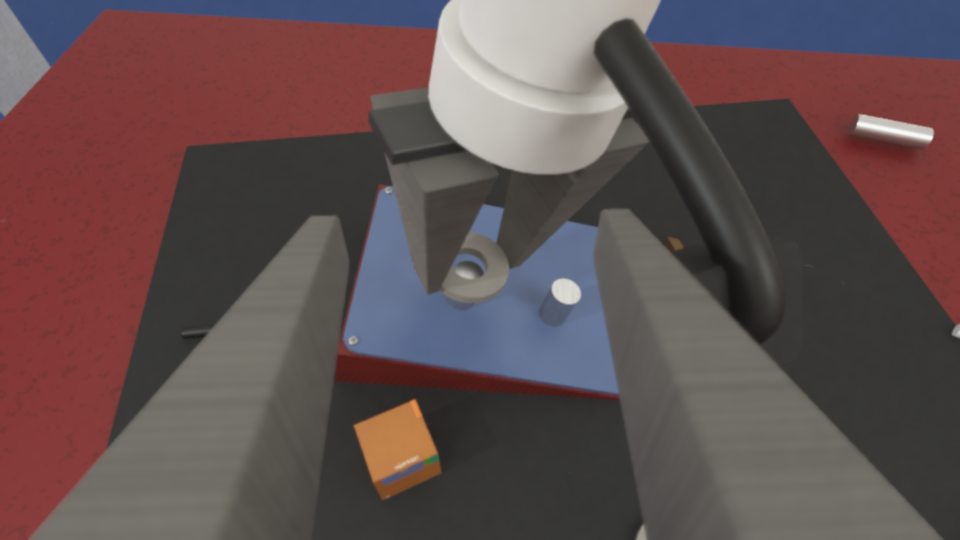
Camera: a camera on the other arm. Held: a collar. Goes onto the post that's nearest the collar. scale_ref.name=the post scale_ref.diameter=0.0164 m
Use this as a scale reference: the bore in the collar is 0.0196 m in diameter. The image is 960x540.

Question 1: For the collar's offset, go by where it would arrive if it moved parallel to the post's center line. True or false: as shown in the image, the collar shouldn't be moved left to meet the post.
True
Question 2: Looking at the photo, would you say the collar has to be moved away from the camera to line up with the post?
Yes
